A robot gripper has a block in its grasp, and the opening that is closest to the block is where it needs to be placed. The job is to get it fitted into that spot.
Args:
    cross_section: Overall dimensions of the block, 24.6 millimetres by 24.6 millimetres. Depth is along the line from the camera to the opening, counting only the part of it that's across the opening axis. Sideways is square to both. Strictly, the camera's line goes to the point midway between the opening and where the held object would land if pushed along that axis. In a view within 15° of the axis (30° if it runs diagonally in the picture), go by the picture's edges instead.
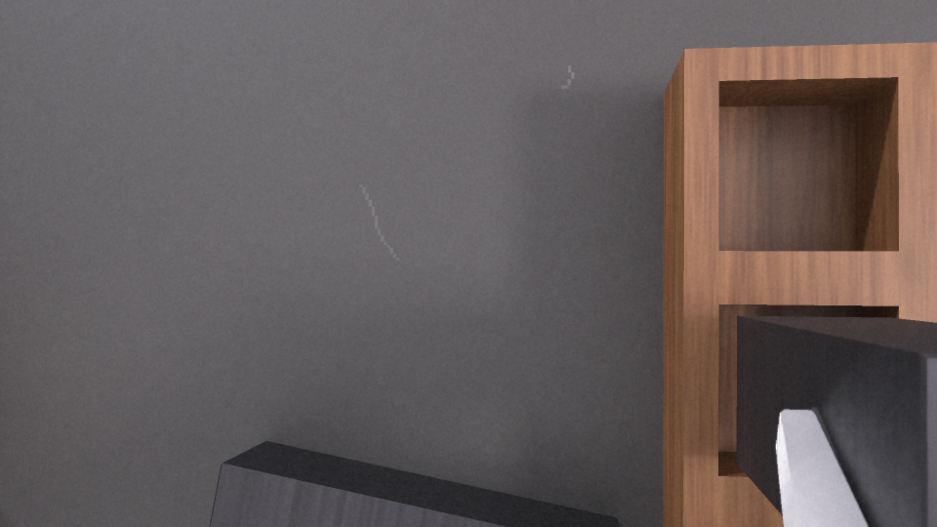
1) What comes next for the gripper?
It's lined up and straight, so slide it straight in.
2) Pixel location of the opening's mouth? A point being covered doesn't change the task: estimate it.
[807, 391]
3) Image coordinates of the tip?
[812, 391]
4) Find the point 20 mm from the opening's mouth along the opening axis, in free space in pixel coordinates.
[843, 408]
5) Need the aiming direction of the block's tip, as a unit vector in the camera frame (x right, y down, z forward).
[0.13, 0.02, 0.99]
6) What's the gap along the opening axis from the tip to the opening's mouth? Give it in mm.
4 mm
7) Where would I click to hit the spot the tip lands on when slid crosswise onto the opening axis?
[813, 394]
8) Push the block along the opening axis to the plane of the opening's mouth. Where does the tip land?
[807, 388]
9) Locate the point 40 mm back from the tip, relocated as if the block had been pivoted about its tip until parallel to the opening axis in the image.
[902, 431]
